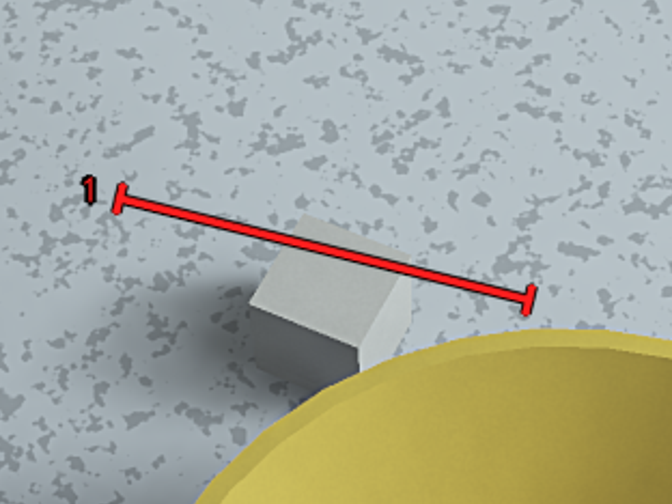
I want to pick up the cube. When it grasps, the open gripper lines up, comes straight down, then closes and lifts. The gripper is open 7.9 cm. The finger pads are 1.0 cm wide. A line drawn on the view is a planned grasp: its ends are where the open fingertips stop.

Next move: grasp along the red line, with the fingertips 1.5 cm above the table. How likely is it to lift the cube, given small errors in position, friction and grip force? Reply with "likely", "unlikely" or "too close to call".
likely
